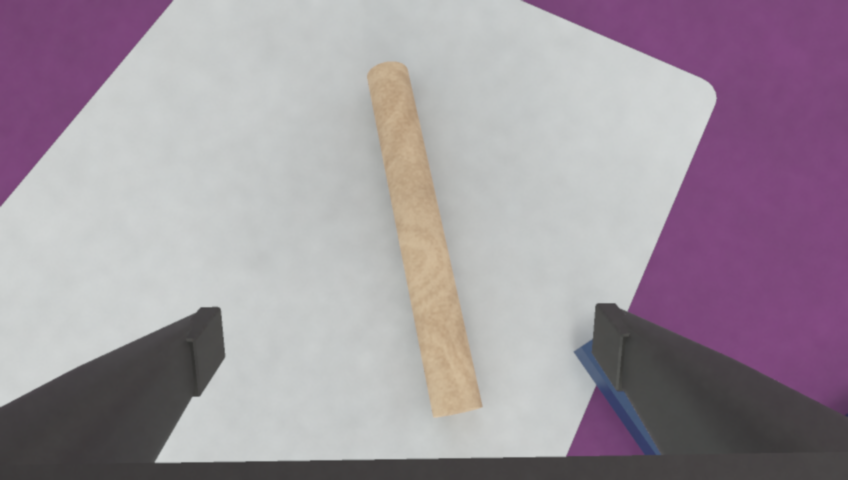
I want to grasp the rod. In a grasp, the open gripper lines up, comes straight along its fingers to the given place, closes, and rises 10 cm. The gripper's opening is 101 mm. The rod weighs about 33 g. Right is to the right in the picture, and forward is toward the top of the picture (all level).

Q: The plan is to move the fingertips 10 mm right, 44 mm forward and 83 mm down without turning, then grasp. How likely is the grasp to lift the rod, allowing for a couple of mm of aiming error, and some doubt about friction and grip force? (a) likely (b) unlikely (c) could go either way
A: c

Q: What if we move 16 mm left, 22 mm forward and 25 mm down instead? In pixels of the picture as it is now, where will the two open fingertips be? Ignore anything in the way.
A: (204, 280) and (517, 277)

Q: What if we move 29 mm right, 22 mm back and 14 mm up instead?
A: (317, 410) and (735, 405)

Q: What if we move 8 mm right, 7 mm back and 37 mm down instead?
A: (279, 375) and (589, 371)

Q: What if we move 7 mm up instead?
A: (215, 326) and (600, 322)

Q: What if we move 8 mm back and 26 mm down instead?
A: (245, 375) and (571, 371)

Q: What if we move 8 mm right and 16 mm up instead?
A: (236, 320) and (639, 316)

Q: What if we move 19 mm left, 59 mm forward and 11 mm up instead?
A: (168, 121) and (519, 120)
